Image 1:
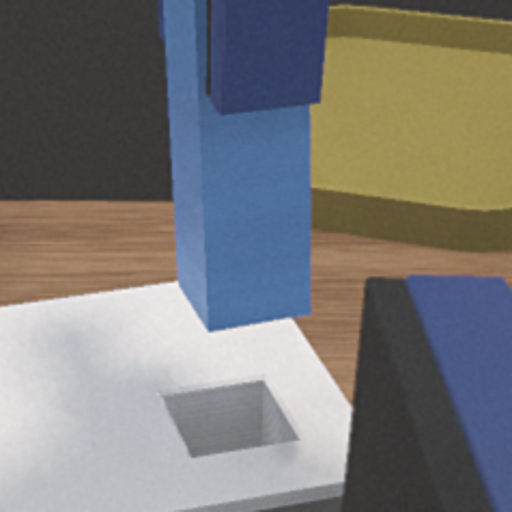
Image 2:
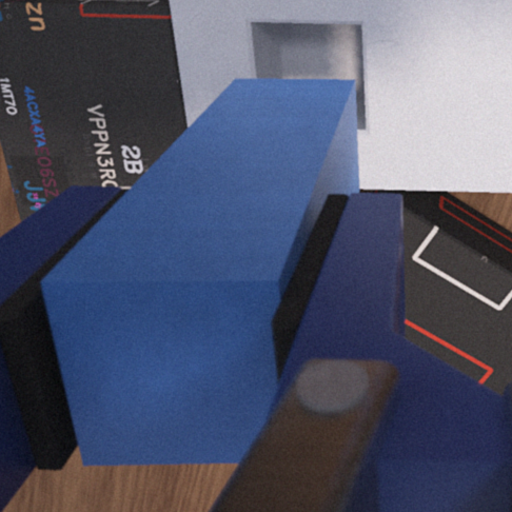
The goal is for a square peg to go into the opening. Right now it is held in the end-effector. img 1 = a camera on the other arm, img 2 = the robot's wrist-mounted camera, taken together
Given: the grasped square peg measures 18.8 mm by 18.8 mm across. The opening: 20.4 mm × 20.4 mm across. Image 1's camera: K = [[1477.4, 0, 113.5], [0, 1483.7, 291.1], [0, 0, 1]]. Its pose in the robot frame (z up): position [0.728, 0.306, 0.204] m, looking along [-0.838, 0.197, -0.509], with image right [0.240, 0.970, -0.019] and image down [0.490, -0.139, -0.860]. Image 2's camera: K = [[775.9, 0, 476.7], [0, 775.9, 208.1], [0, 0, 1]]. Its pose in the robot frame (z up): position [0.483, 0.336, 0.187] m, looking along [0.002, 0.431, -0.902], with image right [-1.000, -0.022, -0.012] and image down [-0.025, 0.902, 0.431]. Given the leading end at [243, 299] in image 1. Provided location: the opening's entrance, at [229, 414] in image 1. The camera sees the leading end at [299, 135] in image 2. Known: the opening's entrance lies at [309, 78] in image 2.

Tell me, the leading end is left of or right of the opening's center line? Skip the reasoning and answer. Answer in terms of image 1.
right
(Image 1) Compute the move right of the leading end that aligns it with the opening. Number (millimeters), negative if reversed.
-1.9
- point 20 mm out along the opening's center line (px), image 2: [284, 112]
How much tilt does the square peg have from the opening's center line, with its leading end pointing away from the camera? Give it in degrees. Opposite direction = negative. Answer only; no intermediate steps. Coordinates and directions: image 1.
-2.7
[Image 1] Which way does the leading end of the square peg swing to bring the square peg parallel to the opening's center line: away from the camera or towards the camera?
away
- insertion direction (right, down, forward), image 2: [0.01, -0.43, 0.90]
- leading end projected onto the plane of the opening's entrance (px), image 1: [240, 403]
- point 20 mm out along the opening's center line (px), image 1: [231, 322]
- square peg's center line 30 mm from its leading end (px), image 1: [238, 143]
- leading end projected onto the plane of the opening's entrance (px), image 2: [325, 94]
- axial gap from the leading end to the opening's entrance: 22.5 mm
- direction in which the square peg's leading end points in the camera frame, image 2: [-0.05, -0.40, 0.92]
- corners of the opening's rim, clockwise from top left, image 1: [161, 392], [263, 376], [300, 437], [192, 455]
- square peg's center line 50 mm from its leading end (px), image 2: [223, 285]
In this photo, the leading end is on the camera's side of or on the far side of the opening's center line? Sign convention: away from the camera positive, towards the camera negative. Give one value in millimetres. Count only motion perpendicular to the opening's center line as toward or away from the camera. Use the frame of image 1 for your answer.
3.7
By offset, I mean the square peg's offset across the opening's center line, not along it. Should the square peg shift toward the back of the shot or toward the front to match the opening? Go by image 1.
Toward the front
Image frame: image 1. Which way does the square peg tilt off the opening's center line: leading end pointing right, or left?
right
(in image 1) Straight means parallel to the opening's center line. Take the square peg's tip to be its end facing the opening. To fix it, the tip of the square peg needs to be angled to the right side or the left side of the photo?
It needs to be angled to the left side.
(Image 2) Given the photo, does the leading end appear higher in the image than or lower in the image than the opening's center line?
lower
